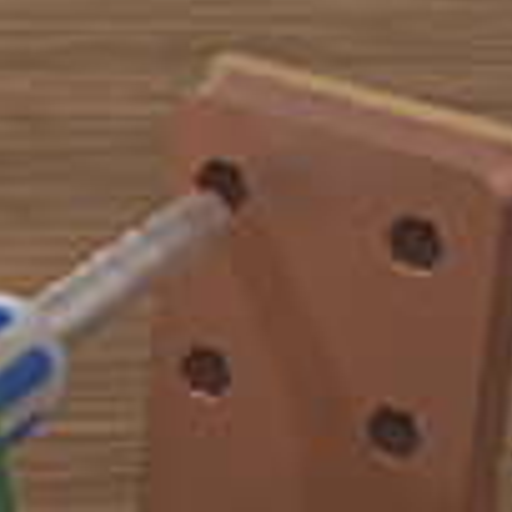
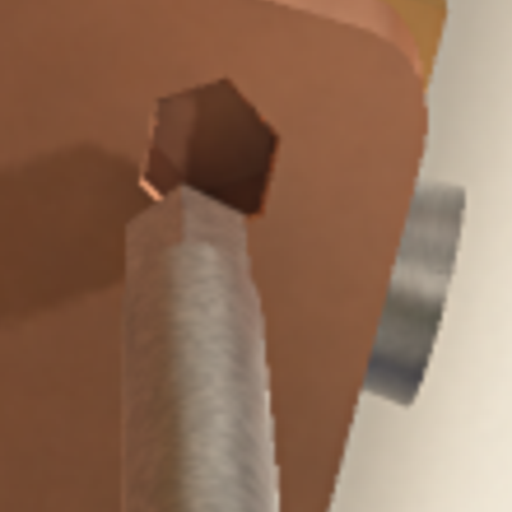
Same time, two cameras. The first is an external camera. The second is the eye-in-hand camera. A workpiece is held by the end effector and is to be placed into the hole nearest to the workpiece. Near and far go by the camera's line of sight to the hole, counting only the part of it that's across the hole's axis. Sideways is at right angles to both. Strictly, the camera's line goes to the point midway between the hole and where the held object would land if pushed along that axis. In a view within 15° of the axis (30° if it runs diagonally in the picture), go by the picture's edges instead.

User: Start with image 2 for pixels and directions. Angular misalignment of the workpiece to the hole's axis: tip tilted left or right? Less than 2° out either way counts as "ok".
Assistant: Left

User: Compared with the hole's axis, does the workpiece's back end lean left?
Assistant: No
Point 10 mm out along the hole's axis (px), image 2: [205, 196]

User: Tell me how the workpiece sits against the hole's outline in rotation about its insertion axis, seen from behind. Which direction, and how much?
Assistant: Counterclockwise, 18 degrees
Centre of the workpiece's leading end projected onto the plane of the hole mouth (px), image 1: [240, 195]
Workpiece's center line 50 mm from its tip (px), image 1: [77, 308]

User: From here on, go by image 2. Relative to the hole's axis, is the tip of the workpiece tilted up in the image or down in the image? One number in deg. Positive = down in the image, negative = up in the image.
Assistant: -8

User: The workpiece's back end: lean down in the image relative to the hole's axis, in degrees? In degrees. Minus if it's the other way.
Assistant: 8
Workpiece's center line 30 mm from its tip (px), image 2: [198, 462]
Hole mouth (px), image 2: [209, 159]
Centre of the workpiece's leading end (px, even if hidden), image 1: [206, 217]
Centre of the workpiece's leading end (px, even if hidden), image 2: [187, 252]

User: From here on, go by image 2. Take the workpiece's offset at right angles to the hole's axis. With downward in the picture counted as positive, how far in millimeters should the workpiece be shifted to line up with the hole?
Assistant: -3.3 mm
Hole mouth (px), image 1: [221, 187]
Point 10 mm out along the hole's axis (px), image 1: [190, 207]
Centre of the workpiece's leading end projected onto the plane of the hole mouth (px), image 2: [193, 210]
